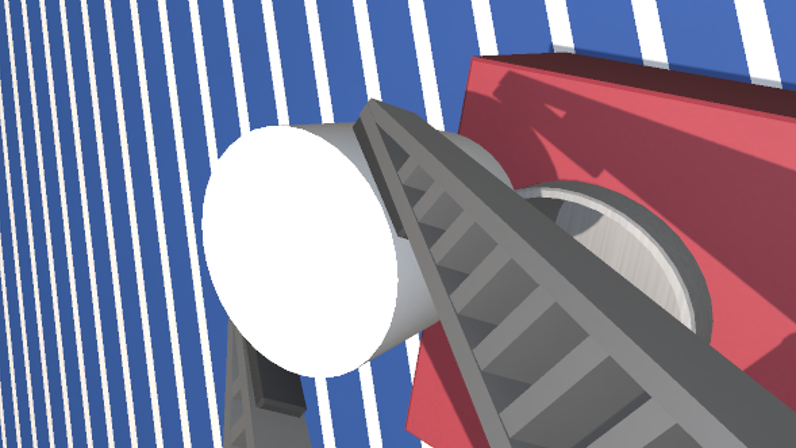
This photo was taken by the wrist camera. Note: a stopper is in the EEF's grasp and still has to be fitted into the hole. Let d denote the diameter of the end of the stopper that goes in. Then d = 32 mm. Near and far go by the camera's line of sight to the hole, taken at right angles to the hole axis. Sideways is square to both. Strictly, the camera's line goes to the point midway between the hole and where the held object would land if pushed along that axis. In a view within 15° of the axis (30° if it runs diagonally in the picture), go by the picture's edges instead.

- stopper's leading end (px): (441, 206)
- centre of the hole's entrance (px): (557, 300)
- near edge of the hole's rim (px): (661, 267)
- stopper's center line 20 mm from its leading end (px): (373, 224)
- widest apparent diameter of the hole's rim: 245 px
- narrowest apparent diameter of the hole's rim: 186 px
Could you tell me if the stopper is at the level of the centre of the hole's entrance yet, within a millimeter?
no
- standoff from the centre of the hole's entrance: 5.4 mm
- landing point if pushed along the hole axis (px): (457, 201)
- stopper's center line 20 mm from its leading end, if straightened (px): (374, 225)
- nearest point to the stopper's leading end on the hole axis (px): (542, 308)
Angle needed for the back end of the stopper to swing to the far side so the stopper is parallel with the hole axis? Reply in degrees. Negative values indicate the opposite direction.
0
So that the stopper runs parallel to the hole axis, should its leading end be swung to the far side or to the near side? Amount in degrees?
0°
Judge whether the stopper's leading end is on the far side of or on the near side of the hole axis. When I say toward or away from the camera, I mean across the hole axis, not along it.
far side
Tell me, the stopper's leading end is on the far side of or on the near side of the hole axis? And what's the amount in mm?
6.8 mm to the far side
